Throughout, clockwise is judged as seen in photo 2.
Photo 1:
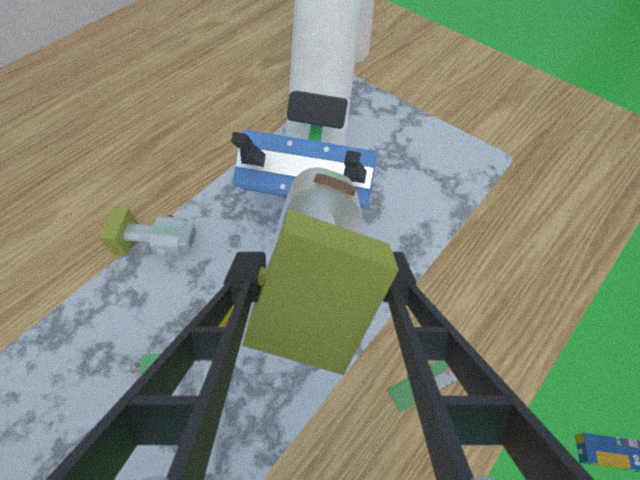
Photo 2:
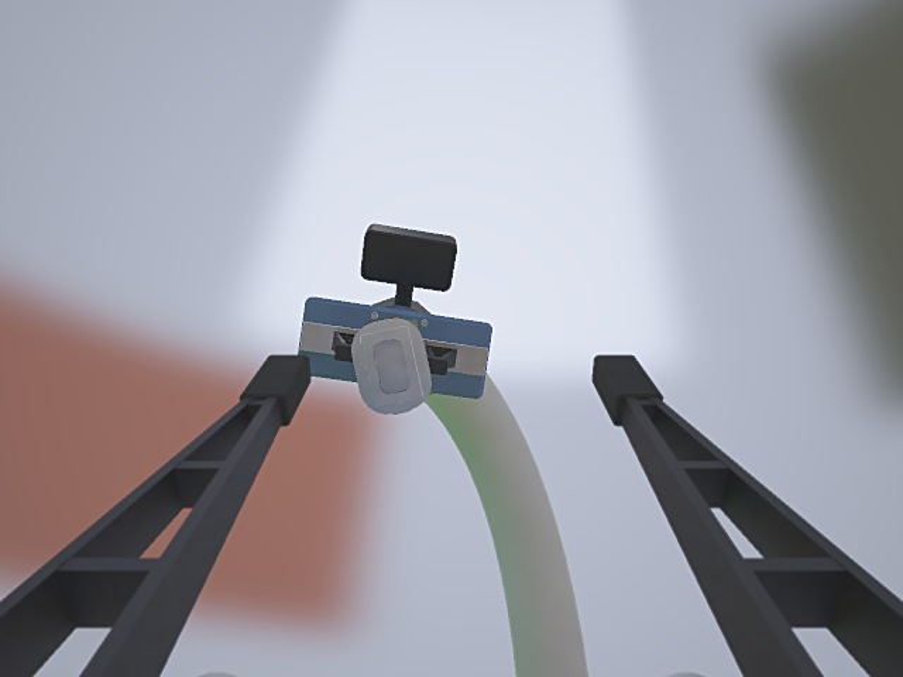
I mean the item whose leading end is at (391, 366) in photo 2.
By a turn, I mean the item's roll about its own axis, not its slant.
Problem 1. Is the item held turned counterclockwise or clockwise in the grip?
Counterclockwise
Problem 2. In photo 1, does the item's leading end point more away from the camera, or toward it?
Away
